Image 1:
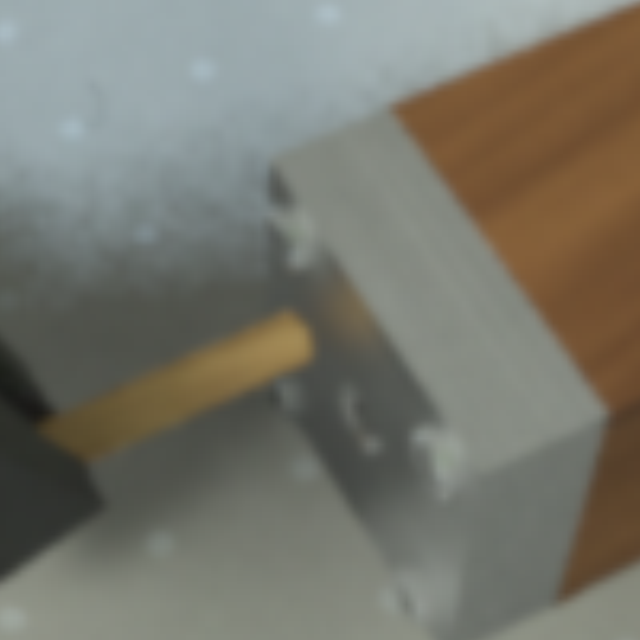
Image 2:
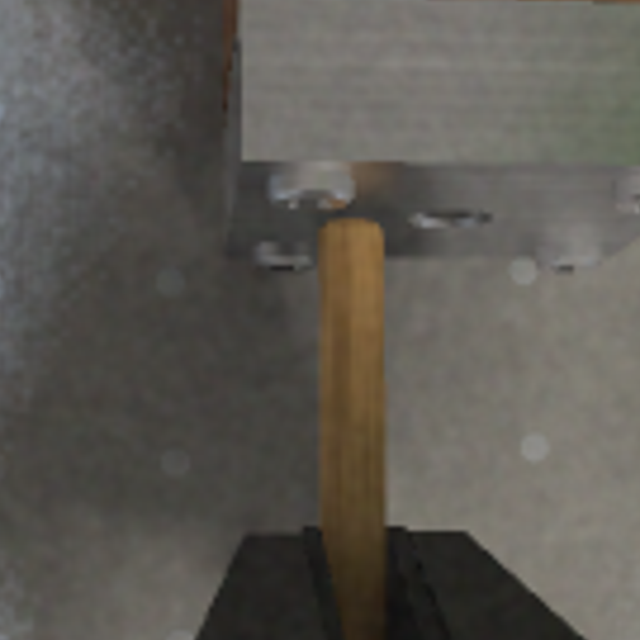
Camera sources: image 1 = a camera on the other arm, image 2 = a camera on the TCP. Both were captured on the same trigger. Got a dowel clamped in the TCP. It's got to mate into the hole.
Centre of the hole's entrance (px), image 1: (360, 420)
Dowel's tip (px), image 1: (303, 334)
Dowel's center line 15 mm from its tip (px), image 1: (165, 397)
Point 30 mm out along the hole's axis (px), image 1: (79, 551)
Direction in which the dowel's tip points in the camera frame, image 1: [0.89, -0.41, 0.20]
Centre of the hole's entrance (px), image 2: (451, 219)
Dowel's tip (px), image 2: (350, 223)
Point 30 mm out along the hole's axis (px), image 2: (457, 572)
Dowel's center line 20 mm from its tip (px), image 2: (353, 466)
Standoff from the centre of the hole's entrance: 1.2 mm
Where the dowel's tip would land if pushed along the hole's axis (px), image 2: (350, 209)
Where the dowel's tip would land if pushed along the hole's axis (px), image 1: (314, 329)

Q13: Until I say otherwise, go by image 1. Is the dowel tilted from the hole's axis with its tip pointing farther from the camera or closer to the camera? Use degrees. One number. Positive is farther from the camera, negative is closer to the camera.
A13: 0

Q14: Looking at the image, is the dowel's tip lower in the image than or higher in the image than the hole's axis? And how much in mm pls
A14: 9.8 mm higher

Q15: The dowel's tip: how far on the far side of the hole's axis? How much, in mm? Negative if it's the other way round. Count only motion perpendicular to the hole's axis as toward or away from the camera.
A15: 1.0

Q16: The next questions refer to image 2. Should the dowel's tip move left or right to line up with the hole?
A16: Right

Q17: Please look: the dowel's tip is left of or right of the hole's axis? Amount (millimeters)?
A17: 8.5 mm left
